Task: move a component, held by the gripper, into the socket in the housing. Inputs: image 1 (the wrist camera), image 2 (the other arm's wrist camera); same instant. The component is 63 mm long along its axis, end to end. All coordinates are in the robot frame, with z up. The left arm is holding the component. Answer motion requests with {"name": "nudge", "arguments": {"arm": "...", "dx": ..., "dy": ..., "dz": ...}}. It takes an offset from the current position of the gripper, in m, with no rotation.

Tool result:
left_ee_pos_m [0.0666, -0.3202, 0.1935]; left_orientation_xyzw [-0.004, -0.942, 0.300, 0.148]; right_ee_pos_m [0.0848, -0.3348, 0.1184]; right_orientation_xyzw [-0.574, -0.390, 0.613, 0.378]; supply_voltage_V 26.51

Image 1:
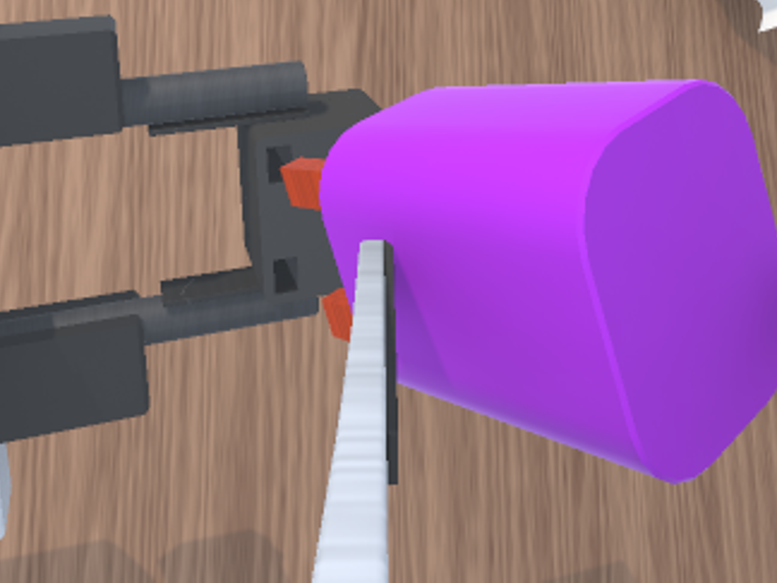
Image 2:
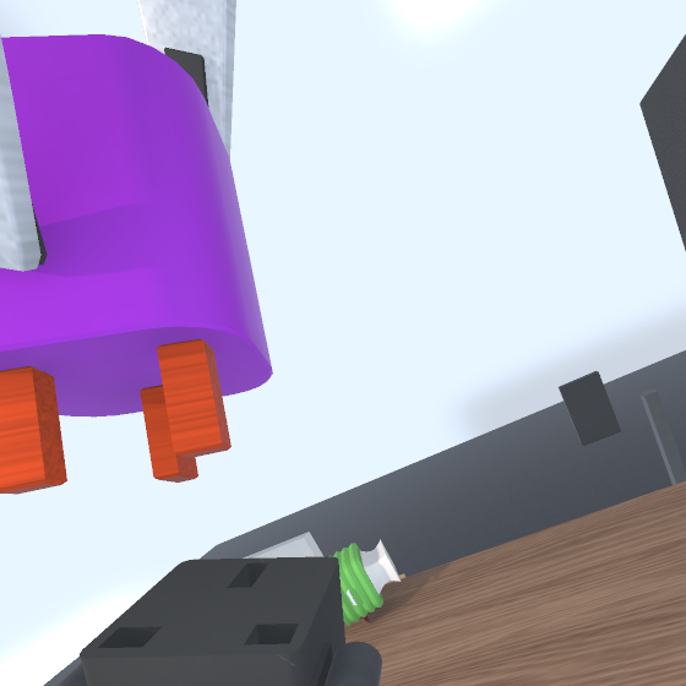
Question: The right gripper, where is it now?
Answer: [0.0848, -0.3348, 0.1184]
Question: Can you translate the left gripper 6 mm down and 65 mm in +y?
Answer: {"name": "nudge", "arguments": {"arm": "left", "dx": 0.0000, "dy": 0.0650, "dz": -0.0060}}
